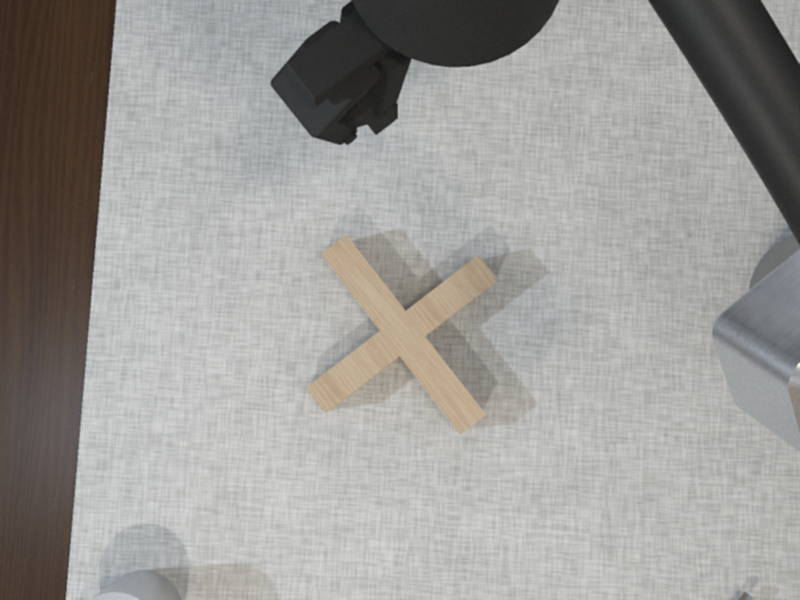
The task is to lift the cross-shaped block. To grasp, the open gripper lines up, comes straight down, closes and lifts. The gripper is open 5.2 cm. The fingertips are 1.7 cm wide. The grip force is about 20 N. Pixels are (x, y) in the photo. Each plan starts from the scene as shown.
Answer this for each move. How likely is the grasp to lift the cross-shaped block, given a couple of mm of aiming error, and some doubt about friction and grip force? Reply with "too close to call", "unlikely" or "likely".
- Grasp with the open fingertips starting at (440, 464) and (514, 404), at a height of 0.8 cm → too close to call
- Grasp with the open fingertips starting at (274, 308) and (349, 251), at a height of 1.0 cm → unlikely
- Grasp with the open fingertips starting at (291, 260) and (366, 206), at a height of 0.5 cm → unlikely
